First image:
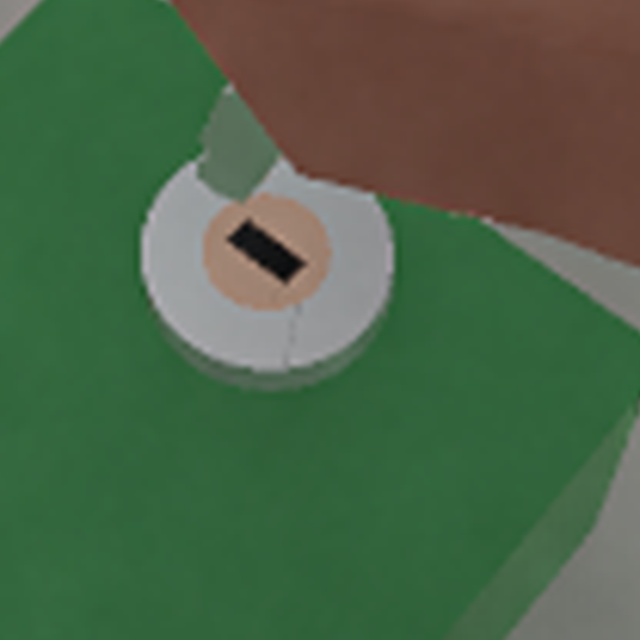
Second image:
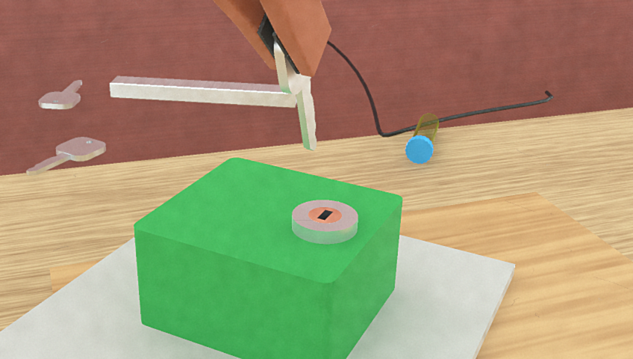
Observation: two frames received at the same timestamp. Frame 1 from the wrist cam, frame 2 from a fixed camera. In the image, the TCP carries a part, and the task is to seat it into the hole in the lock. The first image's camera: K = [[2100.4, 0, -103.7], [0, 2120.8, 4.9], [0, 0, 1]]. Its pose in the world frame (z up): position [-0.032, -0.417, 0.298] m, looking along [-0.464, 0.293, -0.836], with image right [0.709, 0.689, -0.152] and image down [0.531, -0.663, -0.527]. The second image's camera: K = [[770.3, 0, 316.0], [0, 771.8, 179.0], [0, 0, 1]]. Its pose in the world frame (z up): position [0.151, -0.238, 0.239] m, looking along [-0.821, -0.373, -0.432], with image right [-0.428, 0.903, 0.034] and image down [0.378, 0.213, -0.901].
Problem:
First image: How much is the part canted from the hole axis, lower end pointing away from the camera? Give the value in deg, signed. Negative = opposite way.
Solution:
12

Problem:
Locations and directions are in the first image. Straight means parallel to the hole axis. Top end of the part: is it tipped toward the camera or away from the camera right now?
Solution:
toward

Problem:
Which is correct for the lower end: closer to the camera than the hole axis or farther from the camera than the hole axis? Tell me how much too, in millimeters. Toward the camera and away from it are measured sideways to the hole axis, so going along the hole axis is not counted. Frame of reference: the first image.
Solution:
closer, 5.0 mm

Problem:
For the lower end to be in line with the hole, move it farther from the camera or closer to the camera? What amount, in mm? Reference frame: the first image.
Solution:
farther, 5.0 mm

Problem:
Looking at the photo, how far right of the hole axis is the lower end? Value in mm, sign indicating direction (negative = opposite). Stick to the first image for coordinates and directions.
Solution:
-4.6

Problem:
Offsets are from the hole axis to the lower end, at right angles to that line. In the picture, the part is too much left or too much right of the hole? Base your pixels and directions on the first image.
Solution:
Too much left
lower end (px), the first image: [216, 175]
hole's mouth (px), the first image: [266, 251]
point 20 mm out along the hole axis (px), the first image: [264, 160]
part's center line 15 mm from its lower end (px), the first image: [249, 129]
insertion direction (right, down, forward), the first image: [0.15, 0.53, 0.84]
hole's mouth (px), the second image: [325, 215]
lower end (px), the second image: [311, 148]
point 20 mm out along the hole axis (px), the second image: [327, 168]
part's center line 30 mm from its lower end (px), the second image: [302, 82]
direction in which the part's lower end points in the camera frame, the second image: [0.11, 0.76, 0.65]
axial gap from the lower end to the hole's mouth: 26.7 mm
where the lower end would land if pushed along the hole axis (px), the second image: [309, 210]
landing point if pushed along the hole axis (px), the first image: [222, 296]

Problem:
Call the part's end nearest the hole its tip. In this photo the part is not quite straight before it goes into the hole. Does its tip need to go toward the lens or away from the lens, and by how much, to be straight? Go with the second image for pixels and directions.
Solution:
Toward the lens, 15°

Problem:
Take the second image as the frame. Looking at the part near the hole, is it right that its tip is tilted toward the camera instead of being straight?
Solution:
No
